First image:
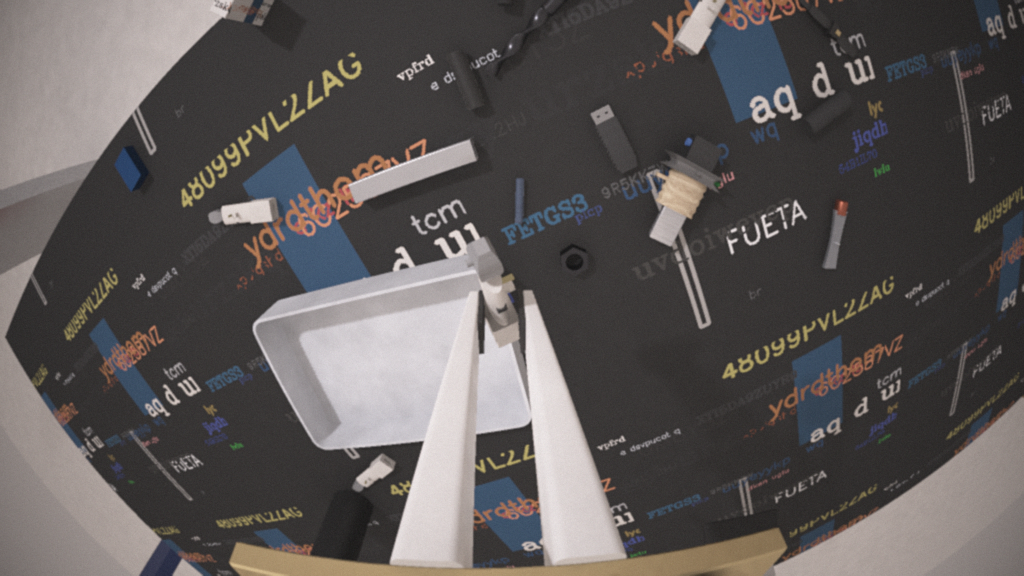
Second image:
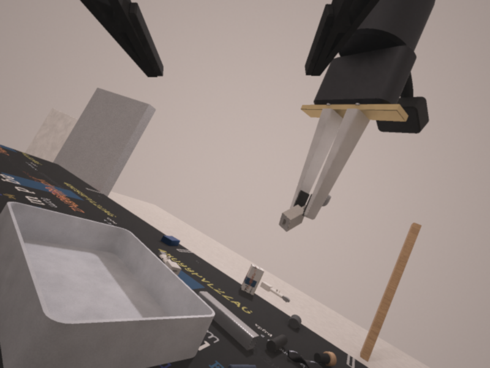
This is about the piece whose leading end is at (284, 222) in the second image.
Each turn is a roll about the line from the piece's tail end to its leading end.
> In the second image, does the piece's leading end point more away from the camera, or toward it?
toward
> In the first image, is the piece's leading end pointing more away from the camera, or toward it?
away
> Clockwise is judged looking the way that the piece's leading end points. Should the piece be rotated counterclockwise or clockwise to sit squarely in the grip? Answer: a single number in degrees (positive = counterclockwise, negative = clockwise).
-23
